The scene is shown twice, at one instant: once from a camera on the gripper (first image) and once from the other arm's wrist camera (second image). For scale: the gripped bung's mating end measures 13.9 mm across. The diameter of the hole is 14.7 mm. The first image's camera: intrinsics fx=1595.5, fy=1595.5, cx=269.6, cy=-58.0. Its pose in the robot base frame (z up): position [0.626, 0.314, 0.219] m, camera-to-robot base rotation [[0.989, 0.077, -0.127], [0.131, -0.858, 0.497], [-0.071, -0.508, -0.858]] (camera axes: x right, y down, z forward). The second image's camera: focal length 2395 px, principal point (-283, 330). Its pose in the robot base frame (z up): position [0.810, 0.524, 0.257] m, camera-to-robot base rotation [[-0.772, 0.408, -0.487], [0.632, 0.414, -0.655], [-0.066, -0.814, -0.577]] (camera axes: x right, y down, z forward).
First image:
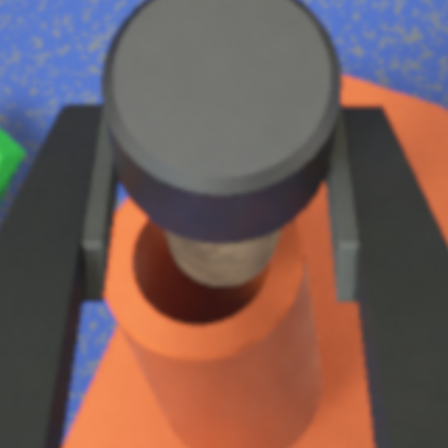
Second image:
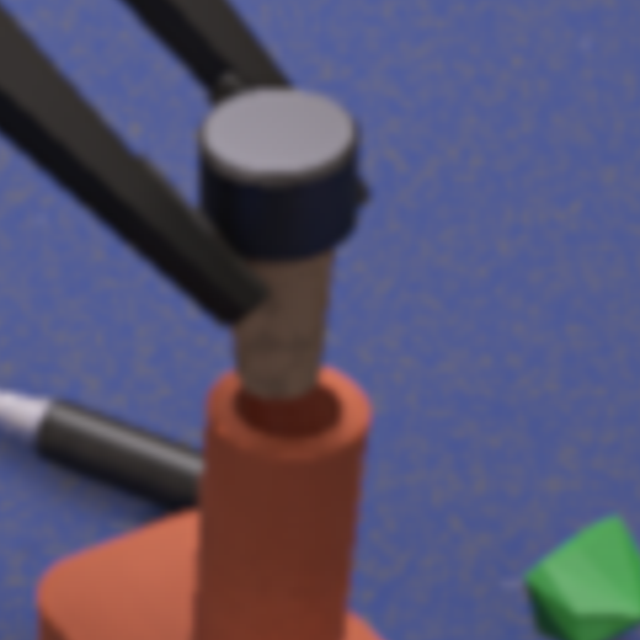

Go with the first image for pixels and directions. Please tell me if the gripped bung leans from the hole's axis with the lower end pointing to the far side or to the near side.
far side

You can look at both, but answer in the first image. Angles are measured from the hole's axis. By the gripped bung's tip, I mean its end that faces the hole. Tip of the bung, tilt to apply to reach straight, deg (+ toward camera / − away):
3°

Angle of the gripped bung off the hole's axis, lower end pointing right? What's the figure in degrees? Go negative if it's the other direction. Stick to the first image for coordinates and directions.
-5

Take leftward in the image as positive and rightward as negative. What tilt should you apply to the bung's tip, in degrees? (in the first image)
-5°

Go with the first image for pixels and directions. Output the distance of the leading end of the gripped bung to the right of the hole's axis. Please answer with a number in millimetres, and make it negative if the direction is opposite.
3

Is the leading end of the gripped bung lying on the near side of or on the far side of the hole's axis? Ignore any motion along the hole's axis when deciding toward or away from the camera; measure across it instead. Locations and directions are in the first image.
near side
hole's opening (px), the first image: (201, 257)
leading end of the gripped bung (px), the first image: (223, 232)
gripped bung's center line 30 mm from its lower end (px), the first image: (222, 114)
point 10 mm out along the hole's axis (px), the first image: (190, 223)
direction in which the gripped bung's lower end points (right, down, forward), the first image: [-0.02, 0.49, 0.87]
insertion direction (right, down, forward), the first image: [0.07, 0.51, 0.86]
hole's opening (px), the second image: (287, 405)
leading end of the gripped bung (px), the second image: (278, 370)
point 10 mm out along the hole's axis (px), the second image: (293, 344)
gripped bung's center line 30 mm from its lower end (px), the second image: (277, 183)
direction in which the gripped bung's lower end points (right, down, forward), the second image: [0.15, 0.78, 0.61]
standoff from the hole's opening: 8 mm
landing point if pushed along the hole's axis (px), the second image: (274, 416)
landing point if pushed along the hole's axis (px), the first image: (230, 257)
